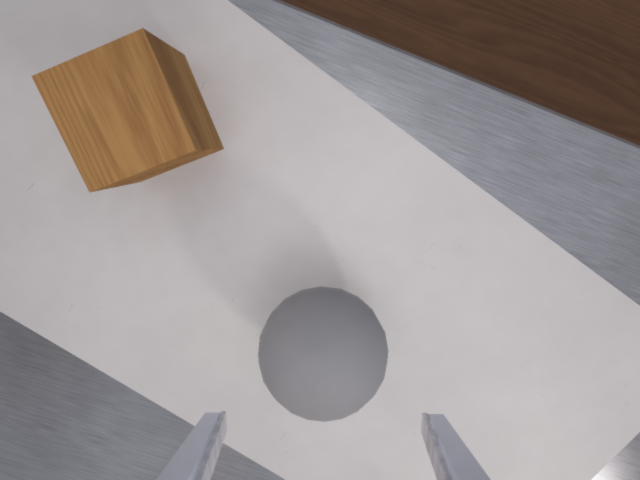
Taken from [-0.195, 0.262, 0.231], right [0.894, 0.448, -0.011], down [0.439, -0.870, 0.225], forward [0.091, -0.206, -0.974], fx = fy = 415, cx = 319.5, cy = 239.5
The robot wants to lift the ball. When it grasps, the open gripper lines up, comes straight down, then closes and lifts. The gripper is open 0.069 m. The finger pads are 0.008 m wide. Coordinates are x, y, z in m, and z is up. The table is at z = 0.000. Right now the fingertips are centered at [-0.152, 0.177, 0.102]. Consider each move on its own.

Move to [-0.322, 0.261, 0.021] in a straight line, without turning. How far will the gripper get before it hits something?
About 0.130 m

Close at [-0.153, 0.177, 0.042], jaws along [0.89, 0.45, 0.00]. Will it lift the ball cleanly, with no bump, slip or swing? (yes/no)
yes
